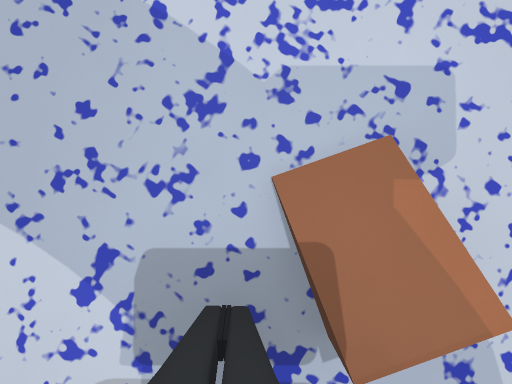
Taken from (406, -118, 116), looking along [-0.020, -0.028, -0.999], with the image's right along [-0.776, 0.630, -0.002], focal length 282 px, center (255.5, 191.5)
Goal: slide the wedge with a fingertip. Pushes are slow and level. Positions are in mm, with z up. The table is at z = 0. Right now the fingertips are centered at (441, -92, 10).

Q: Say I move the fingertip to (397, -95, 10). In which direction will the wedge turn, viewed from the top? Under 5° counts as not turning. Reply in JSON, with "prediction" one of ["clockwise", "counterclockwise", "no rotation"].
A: {"prediction": "clockwise"}
